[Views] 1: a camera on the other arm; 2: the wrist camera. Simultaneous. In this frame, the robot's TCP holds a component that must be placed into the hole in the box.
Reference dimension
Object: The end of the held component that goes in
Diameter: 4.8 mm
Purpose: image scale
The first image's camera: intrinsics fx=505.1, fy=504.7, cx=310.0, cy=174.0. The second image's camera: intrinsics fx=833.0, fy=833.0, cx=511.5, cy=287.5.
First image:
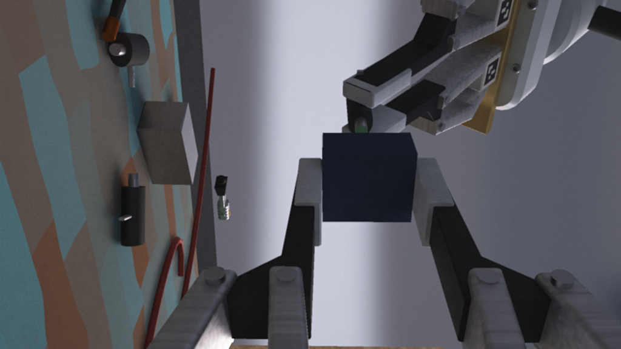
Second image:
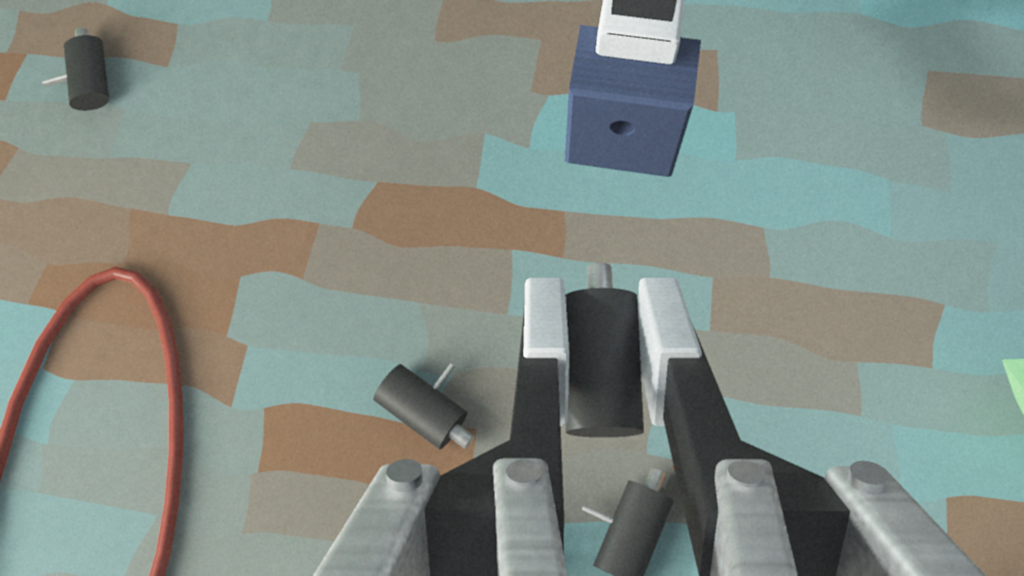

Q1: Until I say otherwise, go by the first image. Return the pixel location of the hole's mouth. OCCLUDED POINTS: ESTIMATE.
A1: (376, 166)
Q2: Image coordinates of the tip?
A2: (361, 130)
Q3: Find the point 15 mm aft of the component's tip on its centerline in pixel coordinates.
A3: (359, 110)
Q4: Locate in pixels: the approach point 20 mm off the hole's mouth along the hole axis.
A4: (372, 140)
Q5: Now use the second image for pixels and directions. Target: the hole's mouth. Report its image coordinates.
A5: (622, 128)
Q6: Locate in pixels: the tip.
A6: (599, 267)
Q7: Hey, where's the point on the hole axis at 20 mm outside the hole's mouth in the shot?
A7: (609, 216)
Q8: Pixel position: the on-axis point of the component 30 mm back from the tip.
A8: (604, 421)
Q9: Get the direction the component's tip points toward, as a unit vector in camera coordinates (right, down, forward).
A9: [0.01, -0.93, 0.36]
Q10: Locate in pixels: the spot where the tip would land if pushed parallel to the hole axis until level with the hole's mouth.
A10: (619, 136)
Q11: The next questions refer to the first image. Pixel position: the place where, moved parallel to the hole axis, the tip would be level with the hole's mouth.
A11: (366, 167)
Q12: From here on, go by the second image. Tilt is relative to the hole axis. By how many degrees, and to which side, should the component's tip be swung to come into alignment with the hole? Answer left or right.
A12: 9.5 degrees, right
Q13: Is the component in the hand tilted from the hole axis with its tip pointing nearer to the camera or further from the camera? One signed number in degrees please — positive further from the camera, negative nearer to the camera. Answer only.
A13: -0.8
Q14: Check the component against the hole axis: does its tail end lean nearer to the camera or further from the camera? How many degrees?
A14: further, 0.8°
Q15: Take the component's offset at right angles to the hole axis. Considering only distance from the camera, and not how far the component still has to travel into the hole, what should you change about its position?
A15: Move it closer to the camera
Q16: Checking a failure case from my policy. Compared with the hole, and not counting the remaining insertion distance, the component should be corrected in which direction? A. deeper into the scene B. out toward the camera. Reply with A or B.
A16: B
